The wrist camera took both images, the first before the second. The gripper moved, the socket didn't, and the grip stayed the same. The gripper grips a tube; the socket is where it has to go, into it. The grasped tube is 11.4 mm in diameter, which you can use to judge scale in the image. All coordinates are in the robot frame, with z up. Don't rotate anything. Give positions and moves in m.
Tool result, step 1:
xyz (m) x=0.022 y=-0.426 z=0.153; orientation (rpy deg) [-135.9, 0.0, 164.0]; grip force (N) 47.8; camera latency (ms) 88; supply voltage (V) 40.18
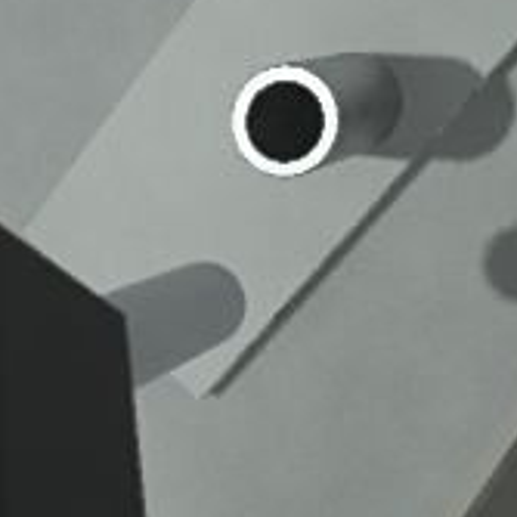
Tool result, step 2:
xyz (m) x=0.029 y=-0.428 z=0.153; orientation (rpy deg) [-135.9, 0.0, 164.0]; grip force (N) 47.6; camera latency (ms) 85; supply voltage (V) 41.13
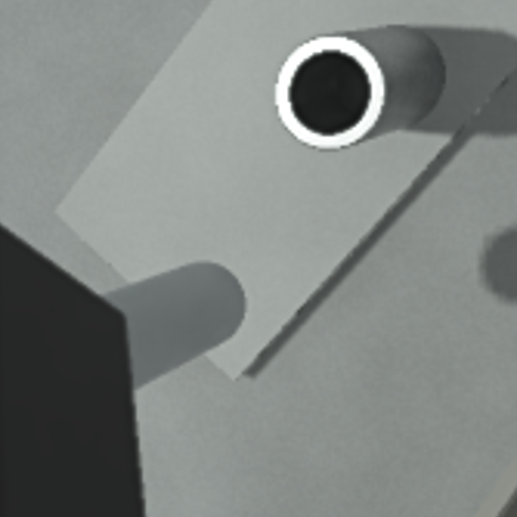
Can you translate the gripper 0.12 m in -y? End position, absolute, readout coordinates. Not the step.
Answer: x=0.029 y=-0.548 z=0.153
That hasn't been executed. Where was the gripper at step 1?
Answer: x=0.022 y=-0.426 z=0.153
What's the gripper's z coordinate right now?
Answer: 0.153
